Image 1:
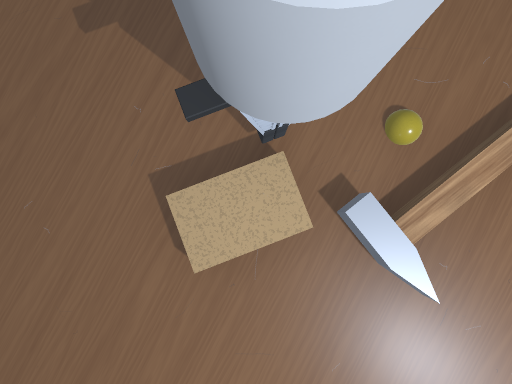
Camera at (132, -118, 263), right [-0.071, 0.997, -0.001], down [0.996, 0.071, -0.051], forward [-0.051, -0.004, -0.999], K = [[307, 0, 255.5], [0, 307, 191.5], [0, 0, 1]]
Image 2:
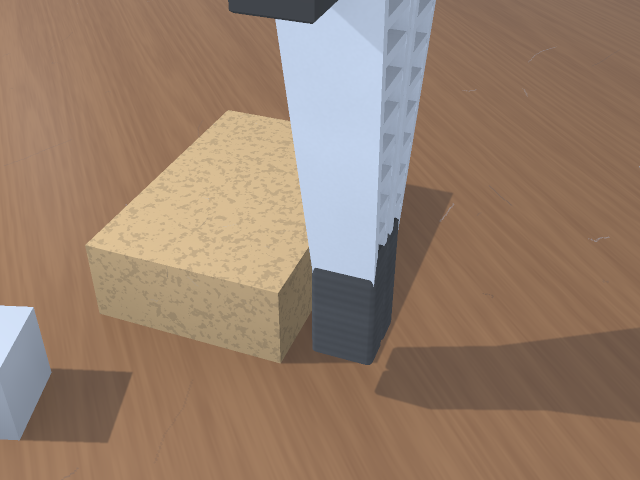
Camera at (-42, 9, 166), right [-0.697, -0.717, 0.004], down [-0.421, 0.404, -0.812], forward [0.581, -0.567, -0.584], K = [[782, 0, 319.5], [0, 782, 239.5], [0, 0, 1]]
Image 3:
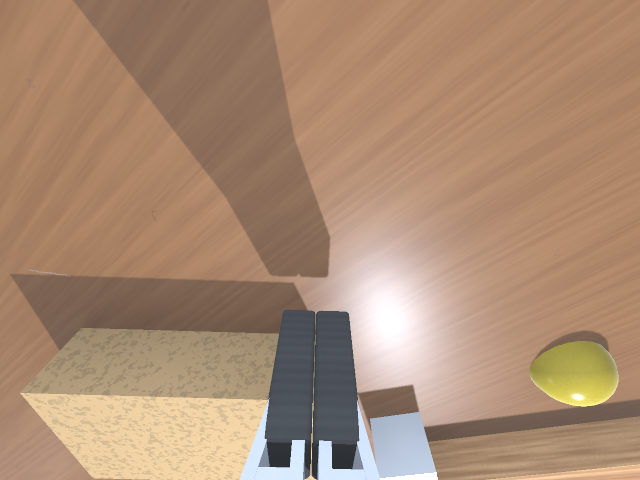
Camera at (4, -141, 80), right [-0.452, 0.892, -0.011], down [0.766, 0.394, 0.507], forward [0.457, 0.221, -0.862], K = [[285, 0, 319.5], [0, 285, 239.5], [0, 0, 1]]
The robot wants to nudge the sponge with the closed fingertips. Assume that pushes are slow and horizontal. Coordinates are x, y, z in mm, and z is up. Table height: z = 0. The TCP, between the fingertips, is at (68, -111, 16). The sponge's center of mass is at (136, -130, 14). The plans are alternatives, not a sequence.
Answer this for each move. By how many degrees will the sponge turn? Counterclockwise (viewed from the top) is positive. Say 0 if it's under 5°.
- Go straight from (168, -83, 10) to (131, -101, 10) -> 22
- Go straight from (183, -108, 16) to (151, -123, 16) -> 0
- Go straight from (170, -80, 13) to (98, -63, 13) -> 26
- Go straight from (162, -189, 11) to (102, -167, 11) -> -34
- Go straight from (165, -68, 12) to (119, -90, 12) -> 28
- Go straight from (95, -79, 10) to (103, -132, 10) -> 25
